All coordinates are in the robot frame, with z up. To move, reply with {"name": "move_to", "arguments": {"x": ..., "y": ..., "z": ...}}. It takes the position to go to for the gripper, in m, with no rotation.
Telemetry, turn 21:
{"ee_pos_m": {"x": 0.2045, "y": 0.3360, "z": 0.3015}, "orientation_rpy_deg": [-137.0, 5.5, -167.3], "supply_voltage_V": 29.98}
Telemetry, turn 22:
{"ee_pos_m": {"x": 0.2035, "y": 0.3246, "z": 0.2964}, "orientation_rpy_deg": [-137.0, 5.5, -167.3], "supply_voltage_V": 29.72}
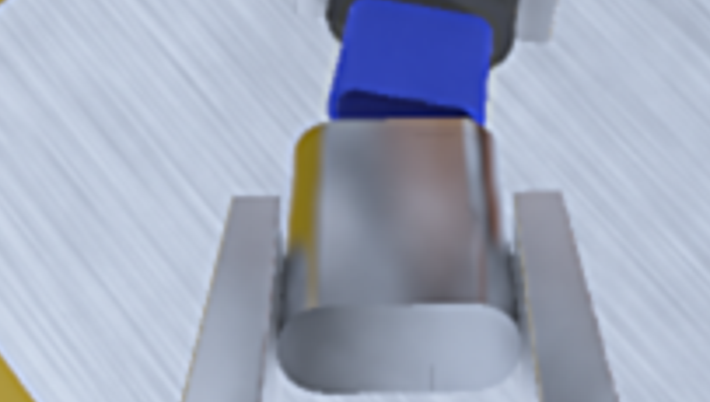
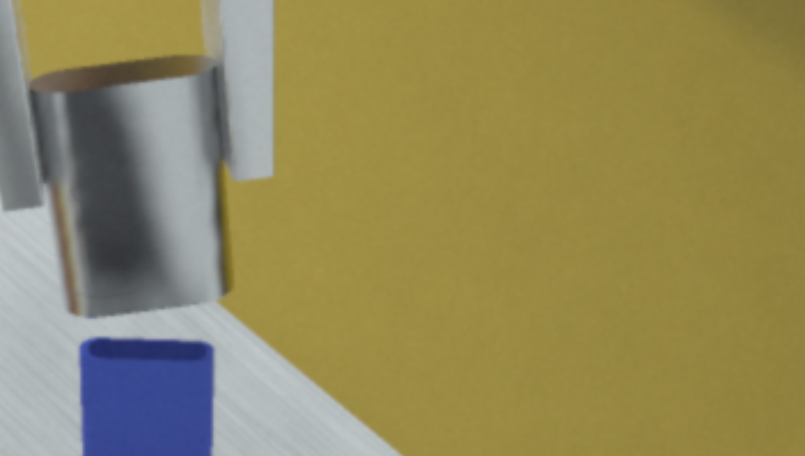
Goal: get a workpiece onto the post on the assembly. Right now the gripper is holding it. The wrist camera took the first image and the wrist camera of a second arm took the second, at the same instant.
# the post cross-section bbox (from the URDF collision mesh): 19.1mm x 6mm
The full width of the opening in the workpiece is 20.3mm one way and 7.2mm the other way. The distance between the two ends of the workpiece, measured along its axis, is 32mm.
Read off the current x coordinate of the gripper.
0.2035 m
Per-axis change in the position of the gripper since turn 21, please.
{"x": -0.0010, "y": -0.0114, "z": -0.0051}
